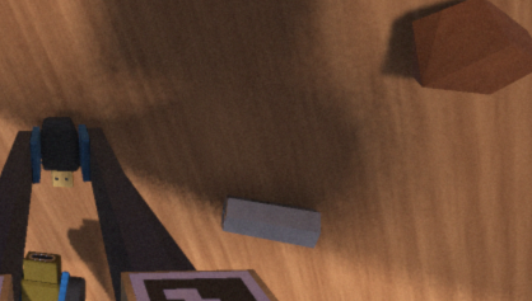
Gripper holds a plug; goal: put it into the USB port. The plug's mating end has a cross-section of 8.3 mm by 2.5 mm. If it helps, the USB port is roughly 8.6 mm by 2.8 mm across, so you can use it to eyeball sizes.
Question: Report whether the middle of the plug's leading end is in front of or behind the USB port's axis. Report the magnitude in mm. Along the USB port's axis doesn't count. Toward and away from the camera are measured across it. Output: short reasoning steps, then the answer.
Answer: Leading end at (63, 185), USB port at (42, 257)
Gap along the axis ≈ 26.2 mm
Pushed straight in, it lands at (66, 249)
Its miss has a component of 6.3 px away from the viewer
Scale that way ≈ 1.4 px/mm
Offset = 6.3 / 1.4 = 4.5 mm
Answer: behind, 4.5 mm
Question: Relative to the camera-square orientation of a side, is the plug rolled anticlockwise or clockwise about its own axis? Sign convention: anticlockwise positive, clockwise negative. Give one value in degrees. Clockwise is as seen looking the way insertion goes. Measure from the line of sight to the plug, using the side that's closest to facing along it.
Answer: -18
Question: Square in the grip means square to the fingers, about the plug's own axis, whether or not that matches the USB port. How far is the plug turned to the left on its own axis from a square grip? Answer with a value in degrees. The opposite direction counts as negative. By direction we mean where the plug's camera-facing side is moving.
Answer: 17
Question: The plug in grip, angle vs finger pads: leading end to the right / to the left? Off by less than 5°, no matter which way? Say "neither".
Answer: neither
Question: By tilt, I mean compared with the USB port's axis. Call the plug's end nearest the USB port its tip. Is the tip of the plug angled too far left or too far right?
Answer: Too far right
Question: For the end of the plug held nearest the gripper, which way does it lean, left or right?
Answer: left
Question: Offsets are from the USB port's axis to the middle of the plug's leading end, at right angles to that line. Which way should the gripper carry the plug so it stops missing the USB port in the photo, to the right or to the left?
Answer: It should carry it to the left.
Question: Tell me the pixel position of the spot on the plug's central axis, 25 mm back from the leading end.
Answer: (57, 120)
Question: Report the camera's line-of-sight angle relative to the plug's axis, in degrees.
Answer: 65°
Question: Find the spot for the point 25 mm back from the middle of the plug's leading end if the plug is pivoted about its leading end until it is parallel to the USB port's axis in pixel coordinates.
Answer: (60, 118)
